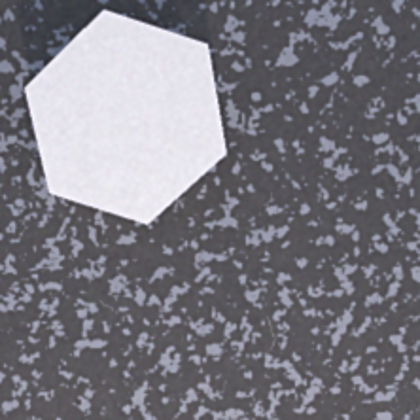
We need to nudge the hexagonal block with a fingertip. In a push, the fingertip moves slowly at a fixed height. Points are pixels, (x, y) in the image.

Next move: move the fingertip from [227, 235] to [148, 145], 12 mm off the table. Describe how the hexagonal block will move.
It slides along with almost no turn.
